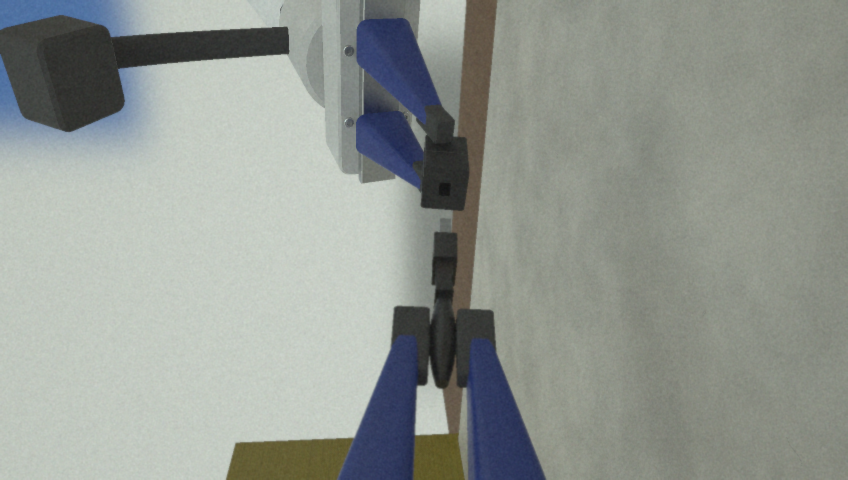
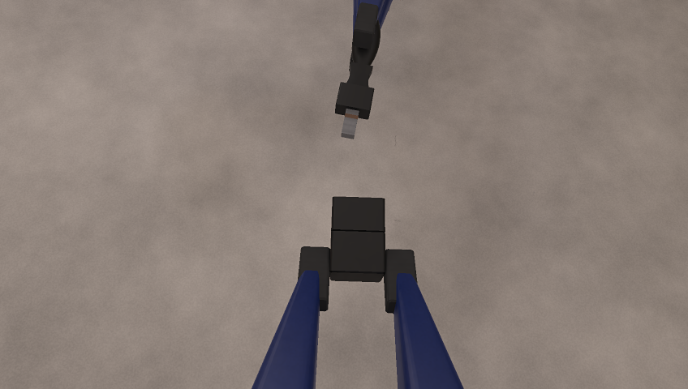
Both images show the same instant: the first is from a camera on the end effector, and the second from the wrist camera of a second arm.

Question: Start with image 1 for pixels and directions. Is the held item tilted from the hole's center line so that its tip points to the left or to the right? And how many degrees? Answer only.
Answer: Right, 1.5 degrees

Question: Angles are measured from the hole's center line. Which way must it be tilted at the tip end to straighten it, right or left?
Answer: left

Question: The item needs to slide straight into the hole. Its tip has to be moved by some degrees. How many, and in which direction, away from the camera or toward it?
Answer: 8.5 degrees, away from the camera.

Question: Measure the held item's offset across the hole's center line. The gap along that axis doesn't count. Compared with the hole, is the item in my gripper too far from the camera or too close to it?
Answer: It's too close to the camera.
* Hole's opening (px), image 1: [444, 189]
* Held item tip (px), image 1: [445, 223]
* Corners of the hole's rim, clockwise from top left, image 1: [439, 182], [451, 183], [449, 196], [438, 195]
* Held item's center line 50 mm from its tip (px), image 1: [442, 369]
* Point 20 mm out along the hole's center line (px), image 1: [445, 223]
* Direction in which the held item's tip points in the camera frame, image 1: [0.04, -0.72, 0.69]
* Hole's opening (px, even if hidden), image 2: [357, 205]
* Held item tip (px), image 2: [347, 136]
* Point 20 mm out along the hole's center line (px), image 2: [358, 151]
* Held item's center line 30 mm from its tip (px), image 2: [361, 66]
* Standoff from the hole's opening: 26 mm
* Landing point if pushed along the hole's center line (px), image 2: [345, 204]
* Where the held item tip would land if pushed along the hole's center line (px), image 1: [444, 179]

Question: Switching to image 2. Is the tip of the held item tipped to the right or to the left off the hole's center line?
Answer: Left

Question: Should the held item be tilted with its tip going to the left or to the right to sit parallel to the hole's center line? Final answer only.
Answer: Right

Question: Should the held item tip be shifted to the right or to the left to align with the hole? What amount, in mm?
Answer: Right, 4 mm

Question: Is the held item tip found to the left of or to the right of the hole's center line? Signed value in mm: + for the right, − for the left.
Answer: -4
